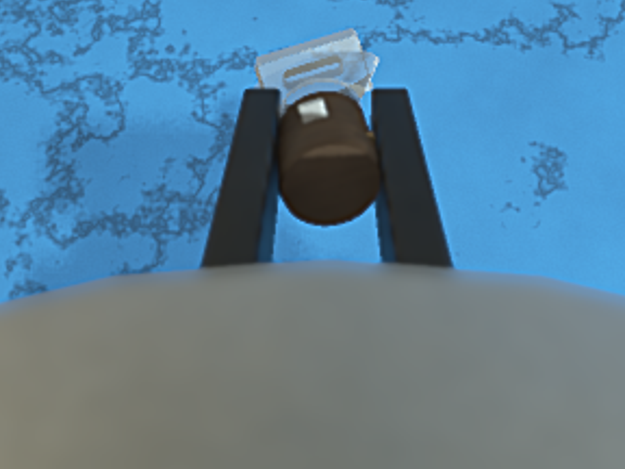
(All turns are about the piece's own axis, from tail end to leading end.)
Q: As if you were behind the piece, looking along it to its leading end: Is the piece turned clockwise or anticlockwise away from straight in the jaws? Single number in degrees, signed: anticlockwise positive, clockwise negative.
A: 16.5
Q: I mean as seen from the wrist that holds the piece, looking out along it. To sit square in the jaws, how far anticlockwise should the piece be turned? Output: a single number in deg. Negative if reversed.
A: -16.5
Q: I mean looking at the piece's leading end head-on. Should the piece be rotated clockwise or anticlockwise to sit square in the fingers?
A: anticlockwise
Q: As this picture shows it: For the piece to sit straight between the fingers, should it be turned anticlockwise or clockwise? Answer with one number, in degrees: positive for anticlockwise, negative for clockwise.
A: -16.5
